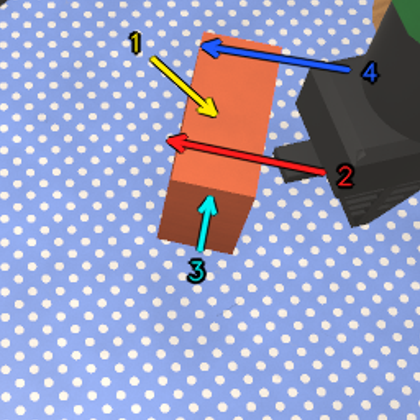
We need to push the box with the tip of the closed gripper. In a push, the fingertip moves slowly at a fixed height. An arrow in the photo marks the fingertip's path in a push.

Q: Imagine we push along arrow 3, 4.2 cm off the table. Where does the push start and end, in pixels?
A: From [200, 249] to [210, 198]

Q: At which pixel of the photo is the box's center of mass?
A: [217, 144]

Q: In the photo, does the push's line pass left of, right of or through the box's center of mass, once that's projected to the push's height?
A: Through it

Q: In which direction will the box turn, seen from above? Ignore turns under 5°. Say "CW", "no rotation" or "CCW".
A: no rotation
